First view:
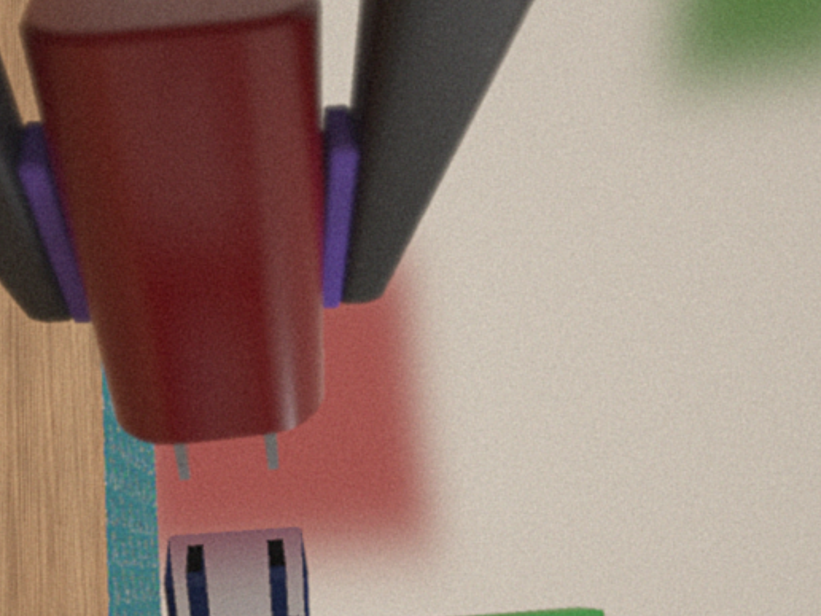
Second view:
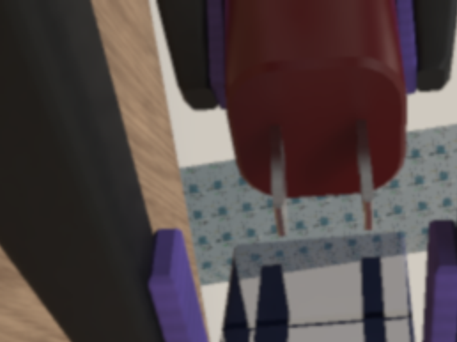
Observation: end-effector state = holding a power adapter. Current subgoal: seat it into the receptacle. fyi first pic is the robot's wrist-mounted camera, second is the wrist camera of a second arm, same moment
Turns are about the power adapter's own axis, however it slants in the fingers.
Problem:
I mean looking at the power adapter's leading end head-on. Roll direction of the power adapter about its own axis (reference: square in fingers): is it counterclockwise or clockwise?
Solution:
clockwise

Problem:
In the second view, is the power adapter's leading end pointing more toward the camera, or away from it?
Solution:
toward
